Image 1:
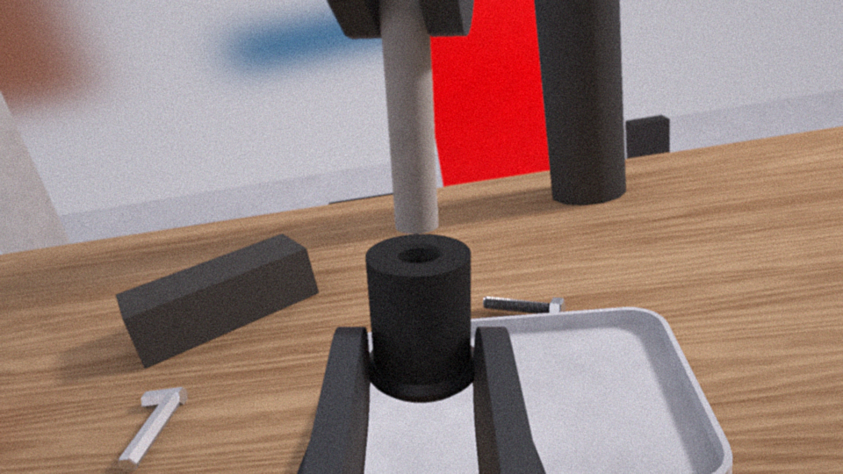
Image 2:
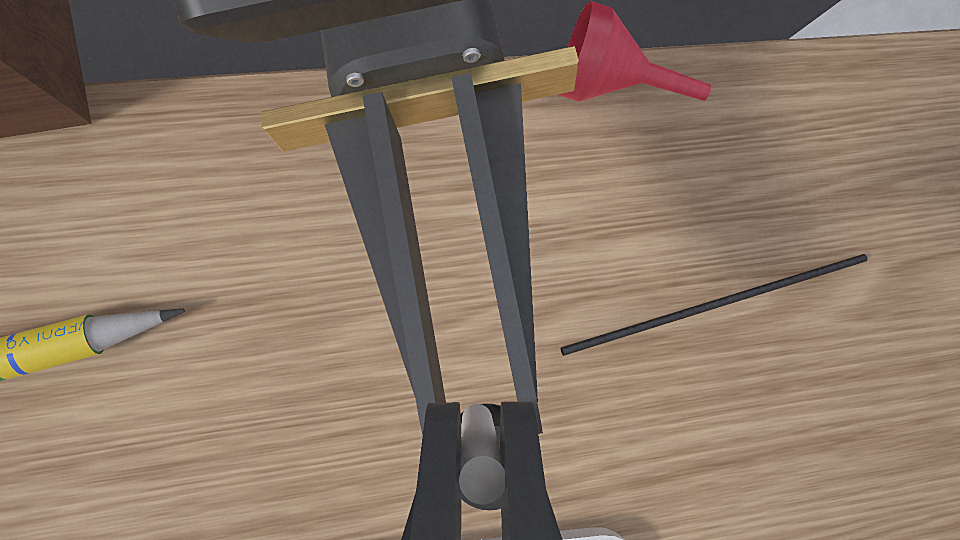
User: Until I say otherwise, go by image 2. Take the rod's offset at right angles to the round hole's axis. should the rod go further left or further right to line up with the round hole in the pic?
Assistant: further right
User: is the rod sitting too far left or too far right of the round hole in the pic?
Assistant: too far left
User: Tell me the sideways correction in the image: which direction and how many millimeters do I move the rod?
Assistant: Right, 2.9 mm
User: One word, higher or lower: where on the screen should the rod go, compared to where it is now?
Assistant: lower
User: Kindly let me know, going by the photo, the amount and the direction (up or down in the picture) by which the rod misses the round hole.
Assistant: Up, 12.7 mm
